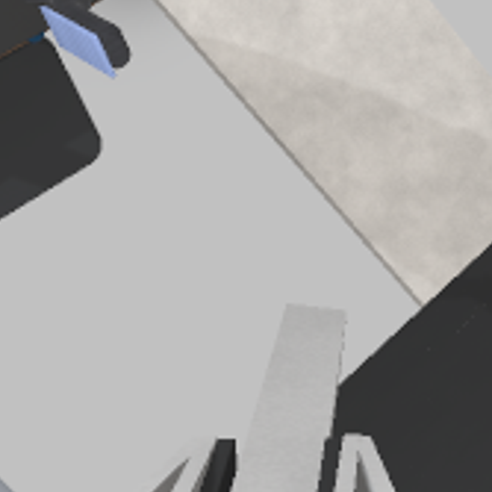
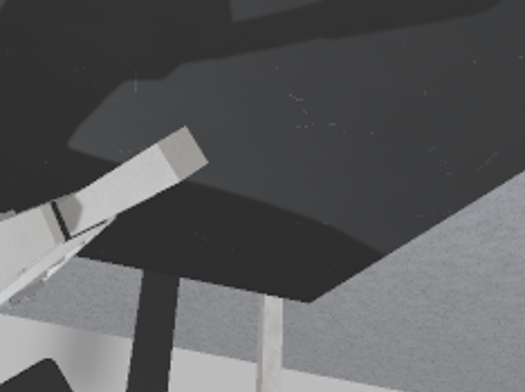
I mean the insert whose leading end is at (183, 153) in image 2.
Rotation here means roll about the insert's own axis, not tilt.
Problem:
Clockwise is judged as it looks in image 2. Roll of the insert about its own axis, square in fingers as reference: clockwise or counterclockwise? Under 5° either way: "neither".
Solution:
counterclockwise
